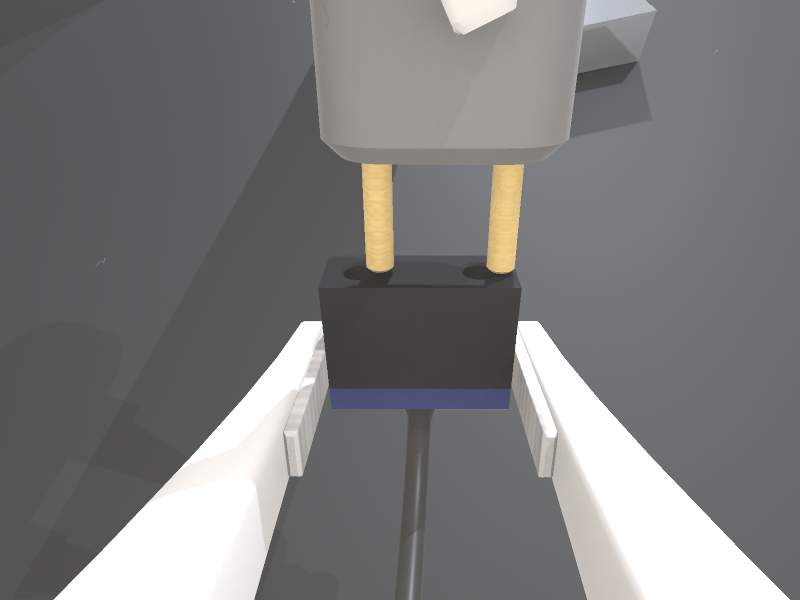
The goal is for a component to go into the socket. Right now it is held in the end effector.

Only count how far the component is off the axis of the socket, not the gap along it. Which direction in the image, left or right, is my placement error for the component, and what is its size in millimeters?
Right, 3.2 mm
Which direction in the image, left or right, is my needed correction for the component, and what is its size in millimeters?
Left, 3.2 mm
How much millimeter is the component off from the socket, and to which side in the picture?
3.2 mm to the right
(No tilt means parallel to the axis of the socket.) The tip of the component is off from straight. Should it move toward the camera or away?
away
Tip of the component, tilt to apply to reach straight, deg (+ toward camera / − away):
-3°
